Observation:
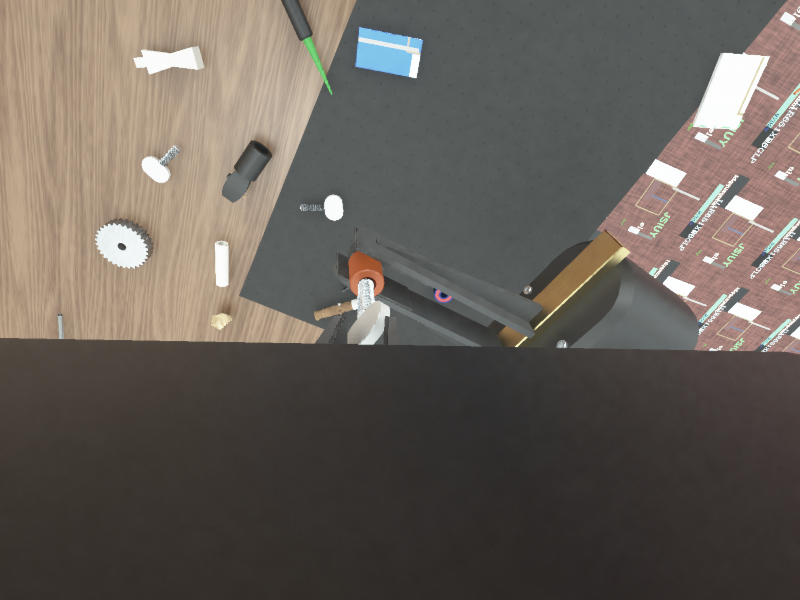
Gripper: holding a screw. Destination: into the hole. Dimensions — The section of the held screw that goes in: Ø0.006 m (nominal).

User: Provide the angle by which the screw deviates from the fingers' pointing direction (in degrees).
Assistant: 24°
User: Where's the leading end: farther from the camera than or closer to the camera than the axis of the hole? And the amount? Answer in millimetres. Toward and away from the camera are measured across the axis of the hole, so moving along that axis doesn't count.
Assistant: closer, 1 mm
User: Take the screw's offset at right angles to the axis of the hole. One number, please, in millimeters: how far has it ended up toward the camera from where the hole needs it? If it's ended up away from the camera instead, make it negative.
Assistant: +1 mm
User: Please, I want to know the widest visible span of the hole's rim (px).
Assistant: 18 px
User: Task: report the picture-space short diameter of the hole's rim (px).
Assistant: 15 px
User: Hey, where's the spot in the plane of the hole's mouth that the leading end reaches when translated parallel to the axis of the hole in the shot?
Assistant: (365, 282)
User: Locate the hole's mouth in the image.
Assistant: (367, 284)
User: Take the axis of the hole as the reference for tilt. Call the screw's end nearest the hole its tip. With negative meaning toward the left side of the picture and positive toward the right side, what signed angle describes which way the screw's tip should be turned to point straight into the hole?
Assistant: -3°
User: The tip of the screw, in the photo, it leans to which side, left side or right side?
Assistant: right
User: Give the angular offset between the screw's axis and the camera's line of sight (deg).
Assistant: 32°
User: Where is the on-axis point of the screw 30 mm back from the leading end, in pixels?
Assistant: (365, 335)
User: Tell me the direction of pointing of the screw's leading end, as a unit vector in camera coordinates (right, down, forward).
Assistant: [-0.06, -0.56, 0.83]
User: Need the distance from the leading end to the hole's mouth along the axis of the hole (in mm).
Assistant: 2 mm
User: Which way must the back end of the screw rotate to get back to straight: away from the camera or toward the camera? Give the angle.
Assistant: Away from the camera, 3°
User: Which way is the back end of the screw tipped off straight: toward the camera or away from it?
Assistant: The back end is tipped toward the camera.
